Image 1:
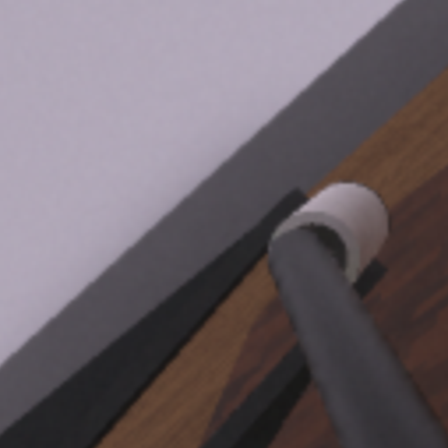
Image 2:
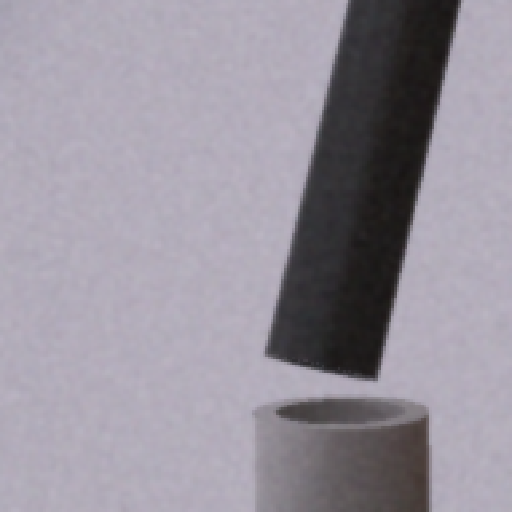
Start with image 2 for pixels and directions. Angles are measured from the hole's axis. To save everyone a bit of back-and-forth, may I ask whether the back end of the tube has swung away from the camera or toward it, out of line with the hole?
Away
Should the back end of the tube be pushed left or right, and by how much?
Left, 14°
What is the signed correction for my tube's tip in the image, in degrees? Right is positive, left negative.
14°
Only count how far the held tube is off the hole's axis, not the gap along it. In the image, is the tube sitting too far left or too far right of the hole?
Left
